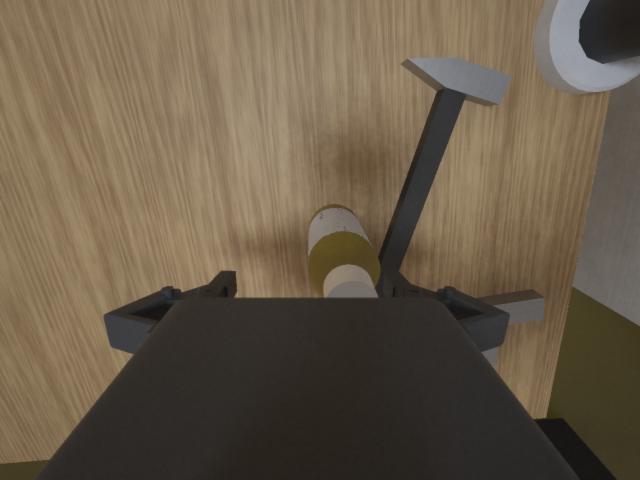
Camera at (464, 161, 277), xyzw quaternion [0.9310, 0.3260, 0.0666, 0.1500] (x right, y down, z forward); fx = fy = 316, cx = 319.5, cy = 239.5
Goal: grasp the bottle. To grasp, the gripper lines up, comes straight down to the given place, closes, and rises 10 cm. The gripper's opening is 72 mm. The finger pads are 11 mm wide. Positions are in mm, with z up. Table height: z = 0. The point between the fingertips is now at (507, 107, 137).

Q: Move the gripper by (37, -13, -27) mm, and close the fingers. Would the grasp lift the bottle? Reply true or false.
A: false
